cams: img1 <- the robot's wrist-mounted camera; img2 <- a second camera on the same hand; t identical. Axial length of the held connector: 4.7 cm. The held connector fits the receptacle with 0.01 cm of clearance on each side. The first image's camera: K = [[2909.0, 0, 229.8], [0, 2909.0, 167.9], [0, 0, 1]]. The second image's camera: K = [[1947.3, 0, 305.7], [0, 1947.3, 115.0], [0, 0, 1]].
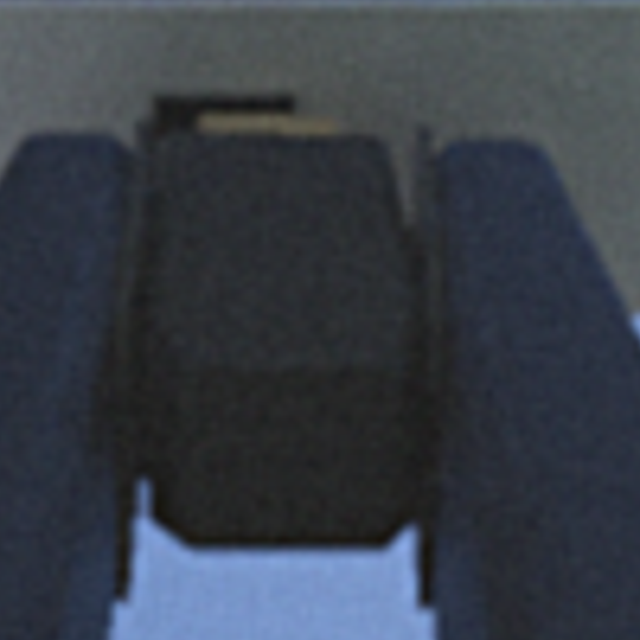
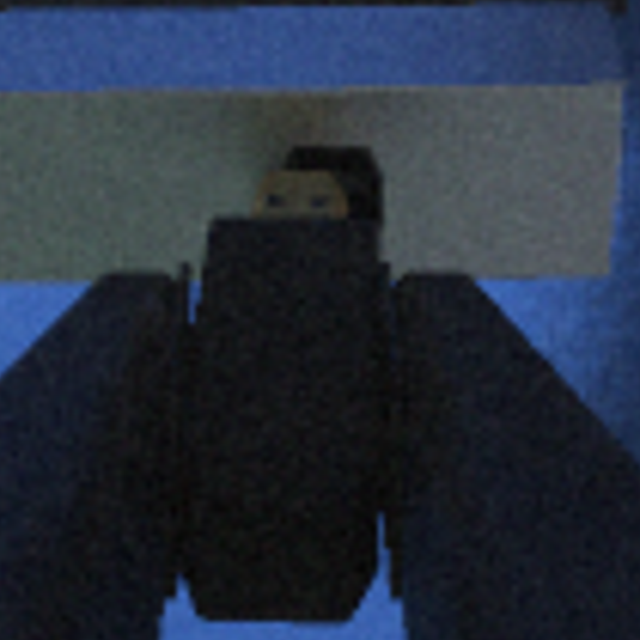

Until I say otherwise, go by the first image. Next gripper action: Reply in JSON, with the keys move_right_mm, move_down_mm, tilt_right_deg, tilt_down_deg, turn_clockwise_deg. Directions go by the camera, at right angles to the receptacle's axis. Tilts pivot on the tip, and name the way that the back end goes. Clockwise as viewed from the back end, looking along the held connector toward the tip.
{"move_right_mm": -2.6, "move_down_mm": -0.2, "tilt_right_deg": -1, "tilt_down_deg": -7, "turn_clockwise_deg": -1}
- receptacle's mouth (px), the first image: [224, 162]
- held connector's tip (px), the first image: [266, 173]
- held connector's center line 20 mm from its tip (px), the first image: [273, 274]
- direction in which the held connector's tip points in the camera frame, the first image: [-0.01, -0.27, 0.96]
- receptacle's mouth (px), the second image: [331, 188]
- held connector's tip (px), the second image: [300, 209]
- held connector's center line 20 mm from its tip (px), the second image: [290, 333]
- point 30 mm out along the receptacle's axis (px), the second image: [332, 419]
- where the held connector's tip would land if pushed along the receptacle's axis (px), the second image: [300, 187]
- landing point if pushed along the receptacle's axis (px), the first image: [266, 164]
